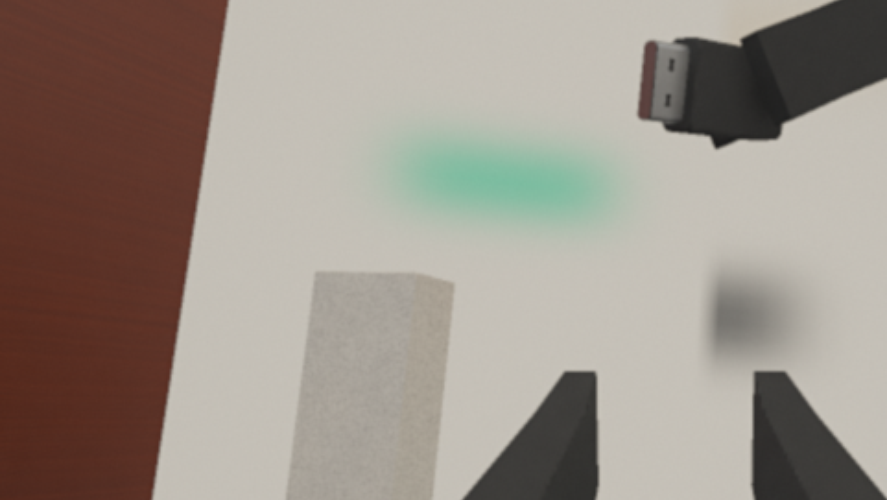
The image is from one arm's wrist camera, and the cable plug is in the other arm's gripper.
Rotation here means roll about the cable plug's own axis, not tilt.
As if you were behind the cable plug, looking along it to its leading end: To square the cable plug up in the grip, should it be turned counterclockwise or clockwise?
clockwise
